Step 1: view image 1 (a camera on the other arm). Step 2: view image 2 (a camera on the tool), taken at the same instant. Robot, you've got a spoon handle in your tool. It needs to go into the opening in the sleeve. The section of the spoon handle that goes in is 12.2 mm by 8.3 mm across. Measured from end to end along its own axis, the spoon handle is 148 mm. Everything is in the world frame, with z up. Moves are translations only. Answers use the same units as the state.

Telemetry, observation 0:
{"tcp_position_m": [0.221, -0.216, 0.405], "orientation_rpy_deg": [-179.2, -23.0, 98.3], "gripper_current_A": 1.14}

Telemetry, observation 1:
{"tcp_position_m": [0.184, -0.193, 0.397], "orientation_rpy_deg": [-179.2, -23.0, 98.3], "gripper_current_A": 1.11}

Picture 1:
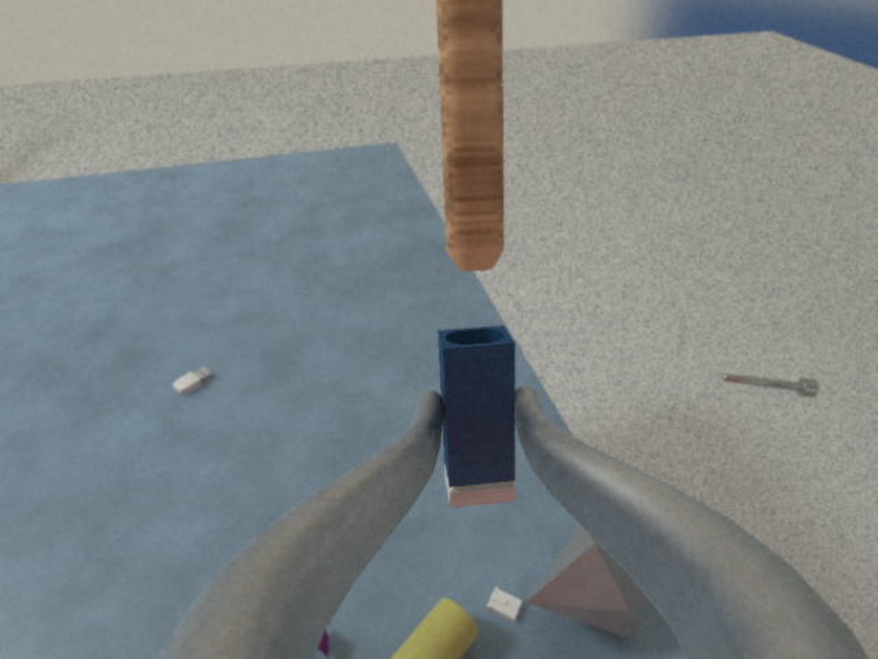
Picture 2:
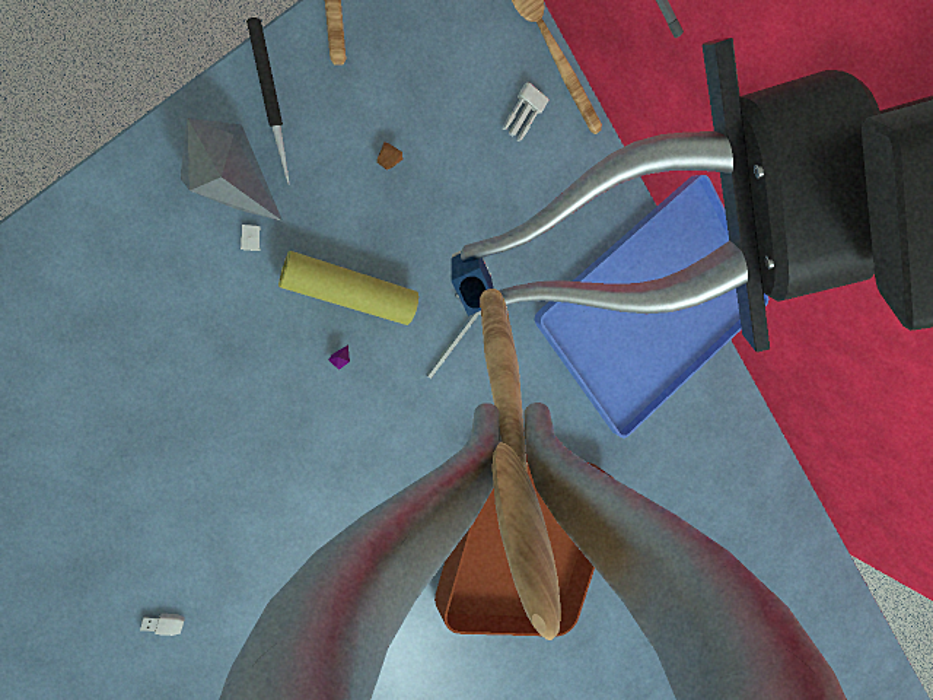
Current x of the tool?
0.184
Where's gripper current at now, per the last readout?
1.11 A
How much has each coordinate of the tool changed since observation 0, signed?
[-0.037, 0.023, -0.008]
